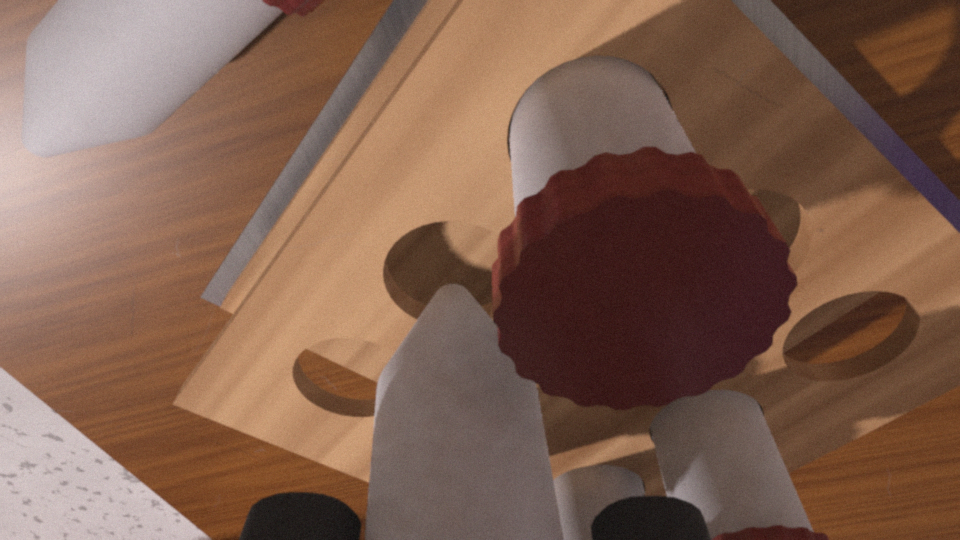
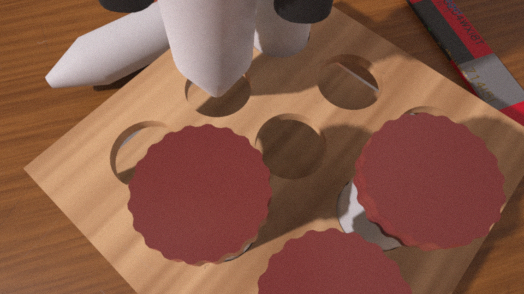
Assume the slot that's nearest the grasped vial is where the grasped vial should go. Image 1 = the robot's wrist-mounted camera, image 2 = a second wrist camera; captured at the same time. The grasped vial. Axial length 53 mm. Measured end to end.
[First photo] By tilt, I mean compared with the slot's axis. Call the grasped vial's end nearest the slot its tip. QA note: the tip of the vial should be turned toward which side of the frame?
Right
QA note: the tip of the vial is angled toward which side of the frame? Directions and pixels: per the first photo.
Left
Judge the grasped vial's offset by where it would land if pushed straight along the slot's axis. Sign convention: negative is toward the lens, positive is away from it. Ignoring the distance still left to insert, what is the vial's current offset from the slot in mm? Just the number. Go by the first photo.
1.9
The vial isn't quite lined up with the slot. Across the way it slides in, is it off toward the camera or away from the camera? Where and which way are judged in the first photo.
away
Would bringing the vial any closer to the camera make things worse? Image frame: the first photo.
No
